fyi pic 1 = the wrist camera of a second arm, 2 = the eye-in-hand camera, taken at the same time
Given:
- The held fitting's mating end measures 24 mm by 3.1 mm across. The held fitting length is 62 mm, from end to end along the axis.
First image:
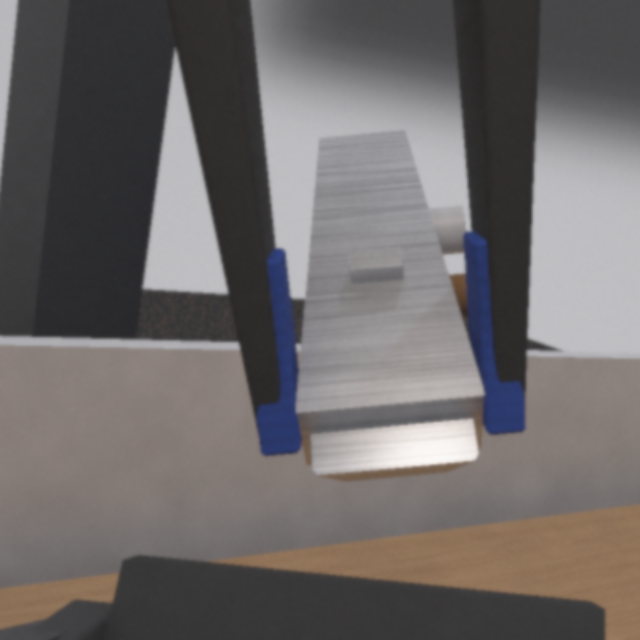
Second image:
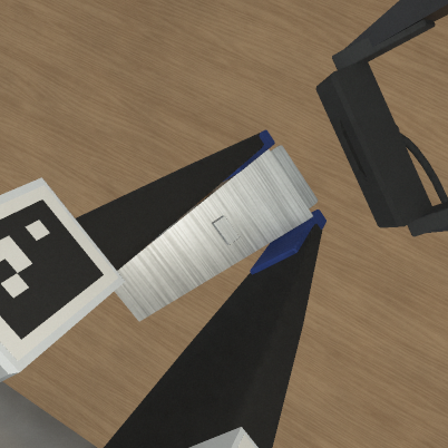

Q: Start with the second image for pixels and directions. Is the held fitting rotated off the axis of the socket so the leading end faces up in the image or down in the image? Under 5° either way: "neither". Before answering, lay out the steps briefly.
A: Leading end at [298, 173]
50 mm back along its center line: [163, 268]
If it were straight, that would be at [147, 242]
The difference has a component of 31.0 px down in the image
At about 3.43 px/mm, that's 31.0 / 3.43 = 9.0 mm
Its tail end leans asin(9.0 / 50) = 10° that way, so its leading end points up in the image
=> up
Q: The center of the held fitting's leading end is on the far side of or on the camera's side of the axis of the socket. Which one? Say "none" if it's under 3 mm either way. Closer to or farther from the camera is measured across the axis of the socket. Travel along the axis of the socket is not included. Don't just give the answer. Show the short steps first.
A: The second image: leading end at [298, 173], socket at [350, 149]
The first image: leading end at [396, 472], socket at [382, 605]
Let g be the gap along the axis, d the offset away from the second image's camera, and s the offset downward in the second image
s ≈ 0.0 mm
In the second image it looks 19.7 mm out along the axis: 0.9 g + 0.45 d = 19.7
In the first image it looks 19.0 mm out along the axis: 0.93 g - 0.36 d + 0.01 s = 19.0
Solving: g = 21.1 mm, d = 1.6 mm
=> none
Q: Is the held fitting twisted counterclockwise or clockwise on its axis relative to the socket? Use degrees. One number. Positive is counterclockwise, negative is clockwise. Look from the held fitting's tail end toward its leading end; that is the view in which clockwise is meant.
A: -4
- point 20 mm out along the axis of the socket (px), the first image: [396, 472]
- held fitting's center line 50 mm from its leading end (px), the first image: [369, 207]
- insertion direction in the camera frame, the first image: [-0.09, 0.86, -0.50]
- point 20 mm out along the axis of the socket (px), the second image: [303, 171]
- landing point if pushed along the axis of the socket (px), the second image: [348, 150]
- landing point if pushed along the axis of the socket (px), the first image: [382, 610]
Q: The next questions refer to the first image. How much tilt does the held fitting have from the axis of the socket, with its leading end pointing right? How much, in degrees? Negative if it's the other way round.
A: 10
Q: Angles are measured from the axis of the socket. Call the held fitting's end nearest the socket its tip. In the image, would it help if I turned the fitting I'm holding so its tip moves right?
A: No
